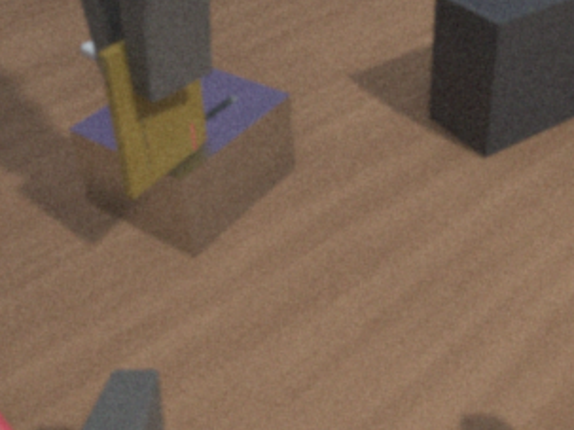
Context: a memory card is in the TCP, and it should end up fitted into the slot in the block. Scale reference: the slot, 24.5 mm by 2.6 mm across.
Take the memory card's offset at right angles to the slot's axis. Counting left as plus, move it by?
-8.6 mm
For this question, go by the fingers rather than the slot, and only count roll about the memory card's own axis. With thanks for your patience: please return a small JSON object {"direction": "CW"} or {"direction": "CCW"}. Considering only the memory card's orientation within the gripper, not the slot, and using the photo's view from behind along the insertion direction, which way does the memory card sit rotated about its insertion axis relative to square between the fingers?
{"direction": "CCW"}
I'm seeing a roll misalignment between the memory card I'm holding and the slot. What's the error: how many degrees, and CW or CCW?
4.4° CCW
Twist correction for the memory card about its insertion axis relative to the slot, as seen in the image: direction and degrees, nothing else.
clockwise 4.4°
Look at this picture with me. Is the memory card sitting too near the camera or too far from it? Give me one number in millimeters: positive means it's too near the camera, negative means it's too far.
+16.1 mm
